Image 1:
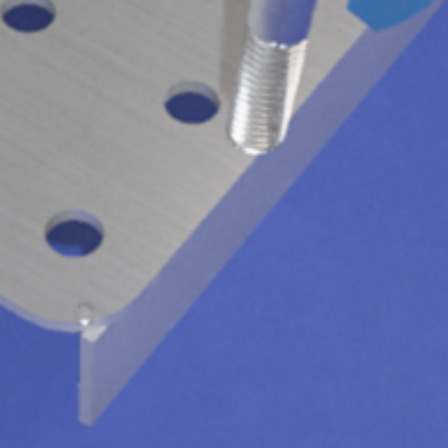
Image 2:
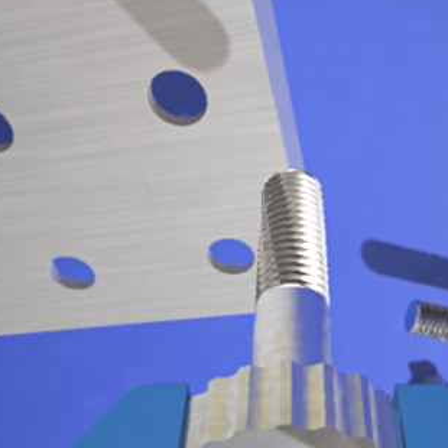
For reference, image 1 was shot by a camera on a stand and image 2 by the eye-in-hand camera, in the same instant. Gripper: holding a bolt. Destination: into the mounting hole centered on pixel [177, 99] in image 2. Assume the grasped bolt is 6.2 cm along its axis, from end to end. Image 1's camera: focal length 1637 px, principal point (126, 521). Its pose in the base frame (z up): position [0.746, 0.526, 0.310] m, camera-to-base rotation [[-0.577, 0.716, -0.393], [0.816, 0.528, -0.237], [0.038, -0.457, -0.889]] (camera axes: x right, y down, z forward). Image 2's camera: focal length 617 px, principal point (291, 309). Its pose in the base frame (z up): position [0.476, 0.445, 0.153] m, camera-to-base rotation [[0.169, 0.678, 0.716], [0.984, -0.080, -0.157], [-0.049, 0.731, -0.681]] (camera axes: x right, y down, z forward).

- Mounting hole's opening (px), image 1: (191, 102)
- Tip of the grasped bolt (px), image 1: (254, 131)
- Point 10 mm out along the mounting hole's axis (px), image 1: (195, 70)
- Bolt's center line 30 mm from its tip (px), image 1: (278, 27)
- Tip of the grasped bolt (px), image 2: (291, 192)
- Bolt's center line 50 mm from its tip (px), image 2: (292, 409)
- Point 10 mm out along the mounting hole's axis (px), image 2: (168, 124)
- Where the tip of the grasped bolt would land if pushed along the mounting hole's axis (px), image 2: (296, 141)
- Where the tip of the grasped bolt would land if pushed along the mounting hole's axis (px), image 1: (245, 189)

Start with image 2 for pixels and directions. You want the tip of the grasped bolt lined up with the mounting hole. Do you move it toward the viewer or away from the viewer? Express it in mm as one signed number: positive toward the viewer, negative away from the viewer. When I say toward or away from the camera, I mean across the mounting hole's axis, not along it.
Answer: 3

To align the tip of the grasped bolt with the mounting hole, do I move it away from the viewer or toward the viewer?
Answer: Toward

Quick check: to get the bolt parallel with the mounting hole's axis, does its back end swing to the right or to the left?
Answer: Left

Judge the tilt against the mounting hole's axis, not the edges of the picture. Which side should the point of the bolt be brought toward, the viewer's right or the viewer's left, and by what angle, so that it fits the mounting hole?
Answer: The viewer's right, 3°

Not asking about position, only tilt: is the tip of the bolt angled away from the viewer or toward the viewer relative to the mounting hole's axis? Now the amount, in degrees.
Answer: Away, 1°
